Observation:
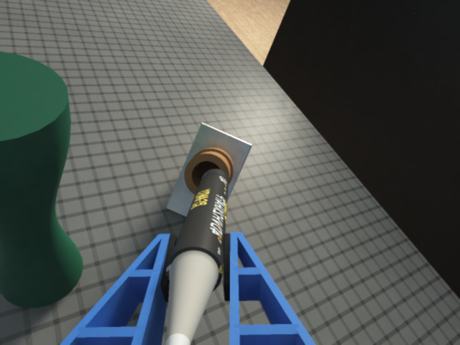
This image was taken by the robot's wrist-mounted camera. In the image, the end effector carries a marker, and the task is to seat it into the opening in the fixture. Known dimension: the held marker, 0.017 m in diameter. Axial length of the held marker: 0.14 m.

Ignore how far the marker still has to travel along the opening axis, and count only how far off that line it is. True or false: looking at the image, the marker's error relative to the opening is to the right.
True
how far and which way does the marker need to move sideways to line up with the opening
5.5 mm left
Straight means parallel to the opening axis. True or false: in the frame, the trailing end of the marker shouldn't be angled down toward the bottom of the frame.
True
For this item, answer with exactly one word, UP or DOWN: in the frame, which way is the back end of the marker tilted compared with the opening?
DOWN
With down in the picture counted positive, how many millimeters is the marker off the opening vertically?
3.1 mm
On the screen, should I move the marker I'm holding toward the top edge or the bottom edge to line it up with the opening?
top
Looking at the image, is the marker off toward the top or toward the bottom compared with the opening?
It's off toward the bottom of the image.
